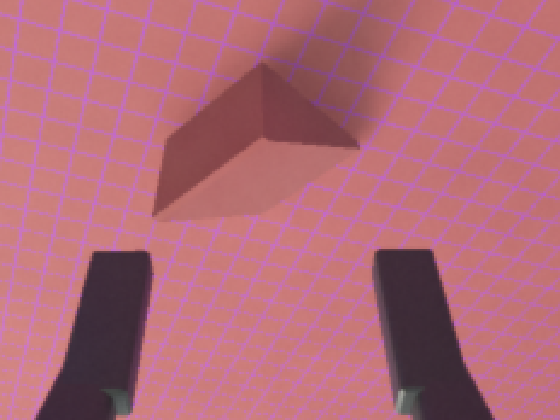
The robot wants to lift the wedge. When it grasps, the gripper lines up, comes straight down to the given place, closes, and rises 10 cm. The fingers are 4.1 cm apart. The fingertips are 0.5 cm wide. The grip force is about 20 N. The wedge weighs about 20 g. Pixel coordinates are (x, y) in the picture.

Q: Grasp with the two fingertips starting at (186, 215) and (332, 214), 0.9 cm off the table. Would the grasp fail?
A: Yes
